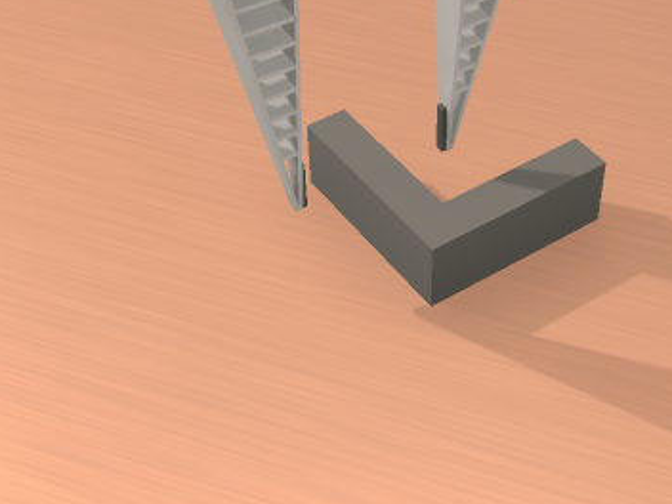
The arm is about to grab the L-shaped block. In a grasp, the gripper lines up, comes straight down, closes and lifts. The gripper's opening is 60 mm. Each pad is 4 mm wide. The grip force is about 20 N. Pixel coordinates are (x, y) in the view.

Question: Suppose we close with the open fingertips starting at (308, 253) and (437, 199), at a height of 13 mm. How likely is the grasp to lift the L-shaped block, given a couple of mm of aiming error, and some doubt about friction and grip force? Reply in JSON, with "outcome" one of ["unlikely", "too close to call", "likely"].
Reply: {"outcome": "likely"}
